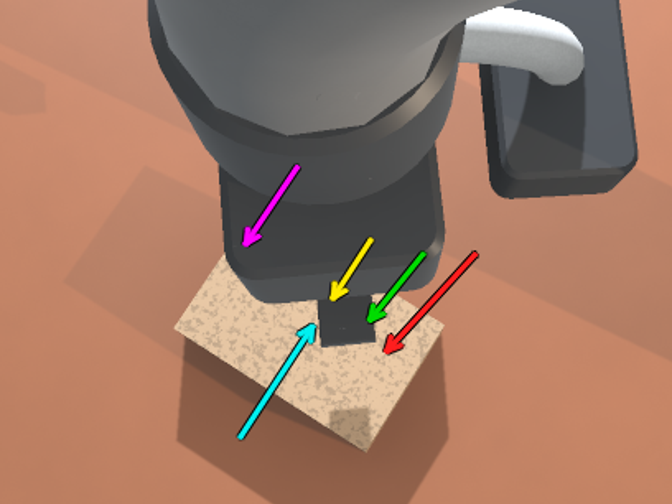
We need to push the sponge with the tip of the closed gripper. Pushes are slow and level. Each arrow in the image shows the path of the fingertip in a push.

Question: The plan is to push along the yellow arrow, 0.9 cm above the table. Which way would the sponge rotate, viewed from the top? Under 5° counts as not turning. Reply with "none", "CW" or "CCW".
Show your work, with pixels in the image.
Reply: The push goes from (370, 240) to (333, 297).
In the image, it goes mostly down.
The center of mass is at (311, 330).
The push's line passes through the center of mass.
Pushing down, through the center of mass, slides it with almost no turn.
Answer: none
